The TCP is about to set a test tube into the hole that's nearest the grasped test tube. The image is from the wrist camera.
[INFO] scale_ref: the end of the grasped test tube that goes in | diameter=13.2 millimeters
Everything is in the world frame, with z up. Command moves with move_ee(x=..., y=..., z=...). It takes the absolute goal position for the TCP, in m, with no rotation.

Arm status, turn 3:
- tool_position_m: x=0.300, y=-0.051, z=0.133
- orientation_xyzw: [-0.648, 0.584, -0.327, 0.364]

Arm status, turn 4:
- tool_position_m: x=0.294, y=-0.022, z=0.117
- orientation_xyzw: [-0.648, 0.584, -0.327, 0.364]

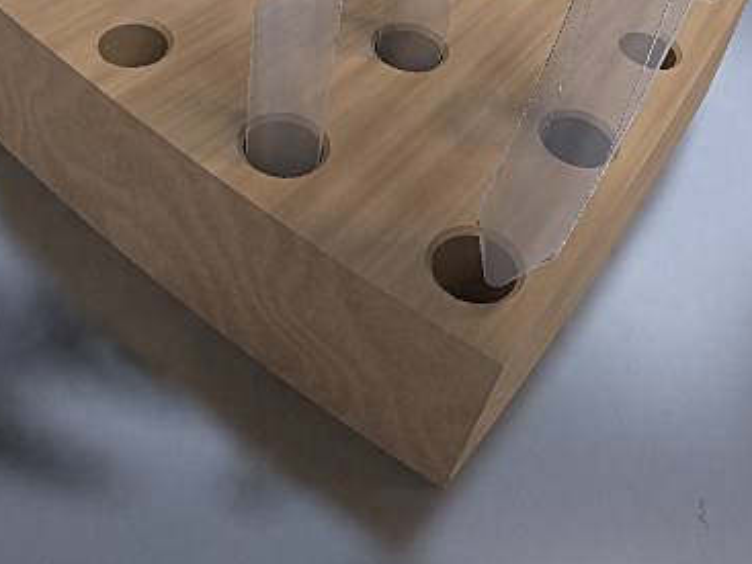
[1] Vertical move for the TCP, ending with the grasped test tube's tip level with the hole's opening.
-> move_ee(x=0.294, y=-0.022, z=0.115)
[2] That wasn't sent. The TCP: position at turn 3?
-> x=0.300, y=-0.051, z=0.133
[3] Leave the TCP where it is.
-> move_ee(x=0.294, y=-0.022, z=0.117)
